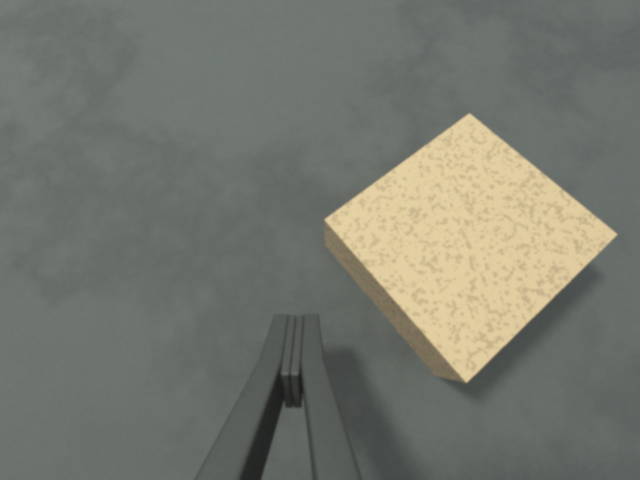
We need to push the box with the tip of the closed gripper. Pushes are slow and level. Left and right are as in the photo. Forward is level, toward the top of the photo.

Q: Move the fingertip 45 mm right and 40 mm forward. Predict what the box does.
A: It slides, and turns clockwise by about 15° (seen from above).

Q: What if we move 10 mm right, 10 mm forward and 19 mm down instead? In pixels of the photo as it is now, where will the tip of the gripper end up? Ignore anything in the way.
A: (325, 308)
